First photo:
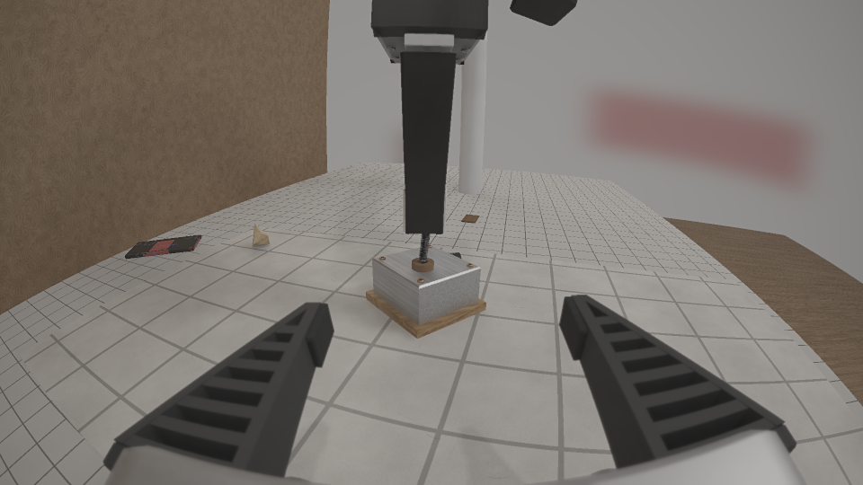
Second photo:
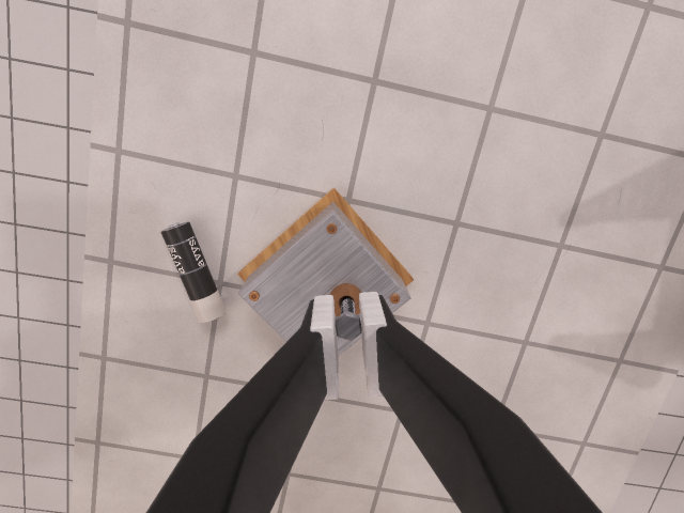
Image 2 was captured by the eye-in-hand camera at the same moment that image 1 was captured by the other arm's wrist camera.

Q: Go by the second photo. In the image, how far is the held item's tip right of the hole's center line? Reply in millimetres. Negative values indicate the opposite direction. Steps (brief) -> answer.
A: Leading end at (348, 304), hole at (346, 303)
Gap along the axis ≈ 1.5 mm
Pushed straight in, it lands at (347, 303)
Its miss has a component of 1.4 px right
Scale that way ≈ 2.29 px/mm
Offset = 1.4 / 2.29 = 0.6 mm
Answer: 0.6
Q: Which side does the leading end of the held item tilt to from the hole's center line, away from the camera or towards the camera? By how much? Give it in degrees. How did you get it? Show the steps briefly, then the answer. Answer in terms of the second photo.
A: If it were straight, the held item would be seen about 22° from end-on
It's seen about 16° from end-on
Its tail end leans 22 - 16 = 6° towards the camera, so its leading end points away from the camera
Answer: 6° away
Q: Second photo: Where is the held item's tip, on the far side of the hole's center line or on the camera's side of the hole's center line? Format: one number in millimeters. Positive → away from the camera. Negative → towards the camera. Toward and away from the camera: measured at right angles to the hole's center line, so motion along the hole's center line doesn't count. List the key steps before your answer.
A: The second photo: leading end at (348, 304), hole at (346, 303)
The first photo: leading end at (422, 259), hole at (422, 261)
Let g be the gap along the axis, d the offset away from the second photo's camera, and s the offset to the right in the second photo
s ≈ 0.6 mm
In the second photo it looks 0.8 mm out along the axis: 0.38 g + 0.93 d = 0.8
In the first photo it looks 1.1 mm out along the axis: 0.92 g - 0.38 s = 1.1
Solving: g = 1.4 mm, d = 0.3 mm
Answer: 0.3
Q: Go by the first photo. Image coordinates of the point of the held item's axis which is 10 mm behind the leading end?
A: (424, 245)
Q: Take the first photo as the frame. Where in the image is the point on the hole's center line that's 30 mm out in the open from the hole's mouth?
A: (423, 218)
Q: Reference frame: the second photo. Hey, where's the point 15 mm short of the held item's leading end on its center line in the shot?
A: (348, 315)
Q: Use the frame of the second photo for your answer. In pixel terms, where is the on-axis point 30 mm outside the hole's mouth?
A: (348, 334)
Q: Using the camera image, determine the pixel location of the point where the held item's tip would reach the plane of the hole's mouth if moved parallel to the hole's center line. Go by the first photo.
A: (422, 261)
